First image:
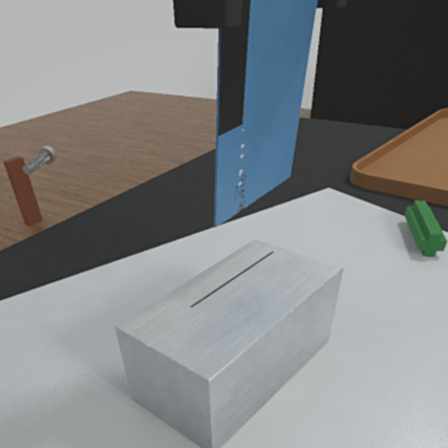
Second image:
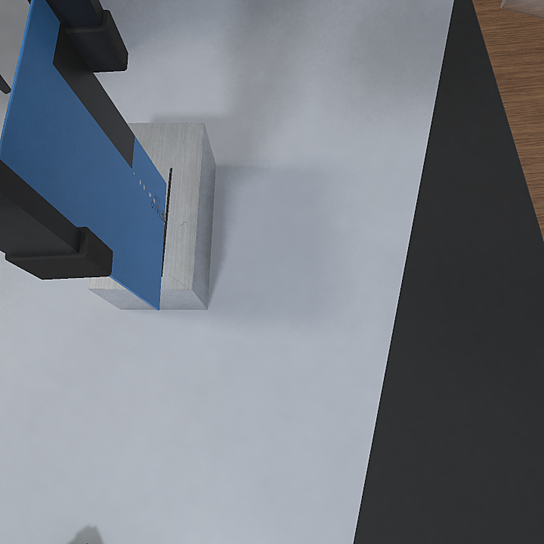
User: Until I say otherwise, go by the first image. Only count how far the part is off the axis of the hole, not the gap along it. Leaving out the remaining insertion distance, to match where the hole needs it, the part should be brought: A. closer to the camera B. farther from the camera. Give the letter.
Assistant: A

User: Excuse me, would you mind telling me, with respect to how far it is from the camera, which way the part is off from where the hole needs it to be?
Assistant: Too far from the camera

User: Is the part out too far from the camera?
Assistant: Yes

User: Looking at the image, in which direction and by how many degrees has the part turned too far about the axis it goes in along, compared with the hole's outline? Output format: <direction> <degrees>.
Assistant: counterclockwise 3

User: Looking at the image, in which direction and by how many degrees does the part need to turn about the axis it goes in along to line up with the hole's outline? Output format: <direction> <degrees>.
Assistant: clockwise 3

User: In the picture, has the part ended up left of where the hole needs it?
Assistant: No

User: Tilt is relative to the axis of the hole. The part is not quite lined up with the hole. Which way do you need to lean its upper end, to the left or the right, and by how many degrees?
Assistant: To the left, 3°

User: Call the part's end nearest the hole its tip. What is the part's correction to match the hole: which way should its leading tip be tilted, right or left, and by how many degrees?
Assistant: Right, 3 degrees

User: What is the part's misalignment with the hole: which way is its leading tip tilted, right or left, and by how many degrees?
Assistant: Left, 3 degrees

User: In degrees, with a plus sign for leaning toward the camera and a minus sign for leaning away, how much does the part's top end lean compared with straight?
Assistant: +5°
